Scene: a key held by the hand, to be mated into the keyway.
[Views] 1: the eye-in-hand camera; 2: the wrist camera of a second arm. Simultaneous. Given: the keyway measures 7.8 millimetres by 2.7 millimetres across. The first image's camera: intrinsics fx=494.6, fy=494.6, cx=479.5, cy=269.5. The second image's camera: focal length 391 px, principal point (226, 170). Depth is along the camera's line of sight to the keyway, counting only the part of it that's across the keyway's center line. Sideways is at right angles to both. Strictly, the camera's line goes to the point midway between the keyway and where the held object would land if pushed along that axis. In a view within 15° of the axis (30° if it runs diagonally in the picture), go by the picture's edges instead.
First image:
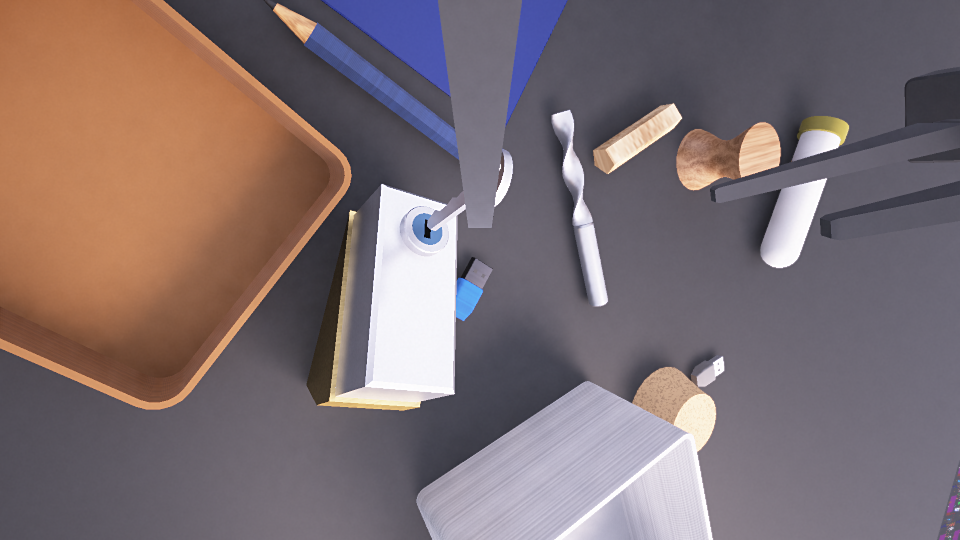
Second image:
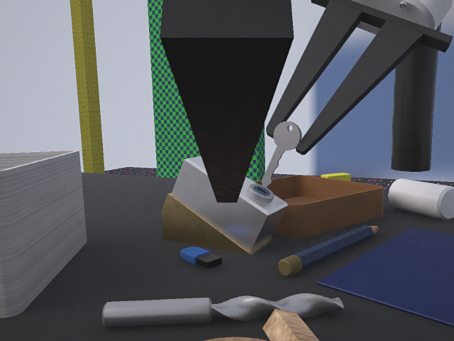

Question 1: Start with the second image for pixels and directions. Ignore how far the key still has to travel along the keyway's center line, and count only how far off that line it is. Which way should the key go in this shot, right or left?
It should go left.
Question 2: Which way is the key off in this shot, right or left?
It's off to the right.
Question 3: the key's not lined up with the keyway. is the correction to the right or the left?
to the left
